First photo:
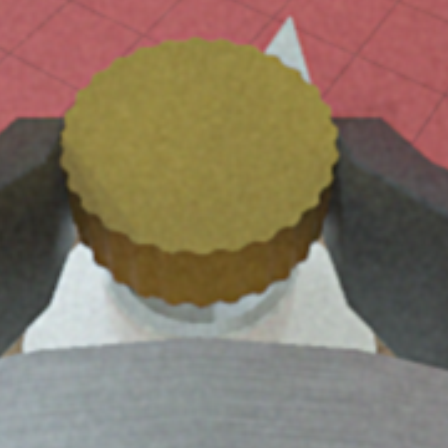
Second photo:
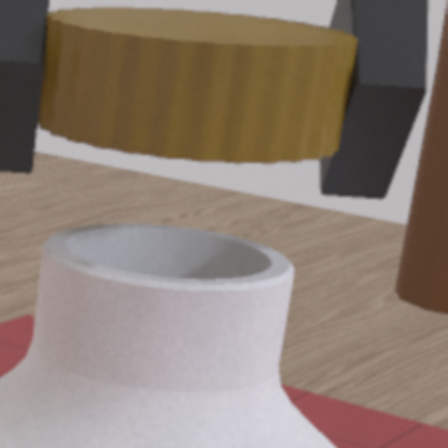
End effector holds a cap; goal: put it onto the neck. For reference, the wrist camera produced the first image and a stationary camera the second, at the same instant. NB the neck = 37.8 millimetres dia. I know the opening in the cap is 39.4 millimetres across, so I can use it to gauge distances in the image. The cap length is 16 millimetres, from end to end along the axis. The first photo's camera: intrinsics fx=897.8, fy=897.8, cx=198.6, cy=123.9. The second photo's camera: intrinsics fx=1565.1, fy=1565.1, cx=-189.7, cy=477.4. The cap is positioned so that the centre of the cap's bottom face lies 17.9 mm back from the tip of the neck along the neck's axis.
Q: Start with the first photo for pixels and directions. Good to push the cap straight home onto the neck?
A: Yes. It's lined up and straight, so guide it straight on.
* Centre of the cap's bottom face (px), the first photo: (199, 193)
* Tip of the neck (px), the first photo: (199, 248)
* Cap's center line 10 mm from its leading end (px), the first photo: (199, 157)
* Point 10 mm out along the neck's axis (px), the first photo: (199, 218)
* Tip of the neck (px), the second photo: (167, 251)
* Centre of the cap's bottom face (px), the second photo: (183, 133)
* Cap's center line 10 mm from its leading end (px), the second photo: (193, 64)
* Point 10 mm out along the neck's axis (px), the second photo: (176, 186)
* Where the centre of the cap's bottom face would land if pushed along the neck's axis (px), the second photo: (167, 251)
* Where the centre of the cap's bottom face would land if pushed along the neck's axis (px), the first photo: (199, 249)
